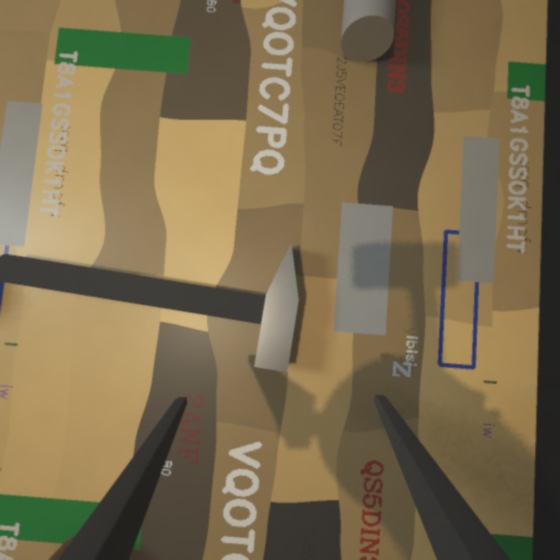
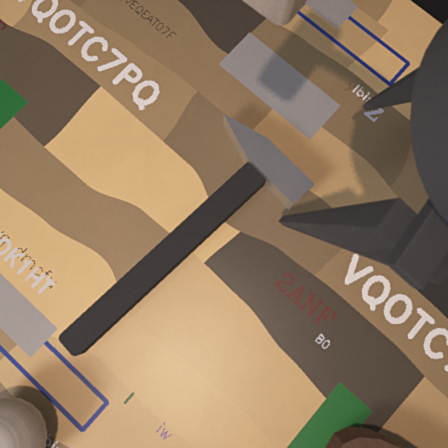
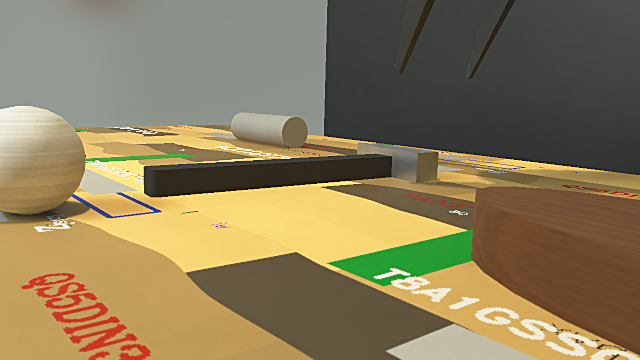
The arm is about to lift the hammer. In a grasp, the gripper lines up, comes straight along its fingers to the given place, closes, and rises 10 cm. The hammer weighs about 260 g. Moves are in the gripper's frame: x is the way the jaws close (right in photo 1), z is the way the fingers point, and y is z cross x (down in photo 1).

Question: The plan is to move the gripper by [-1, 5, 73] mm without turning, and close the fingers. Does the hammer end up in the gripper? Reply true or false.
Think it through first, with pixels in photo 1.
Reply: Open fingertips: [218, 333] and [337, 332]
Their height above the table: 6 mm
Way in: clear.
The fingers overlap it by 17 mm from their tips.
Width at the pads: 22 mm
Once gripped, the pads press on it about 5° from head-on.
Weight: about 260 g
Center of mass: [260, 312]
The pads can hold that.
Answer: true
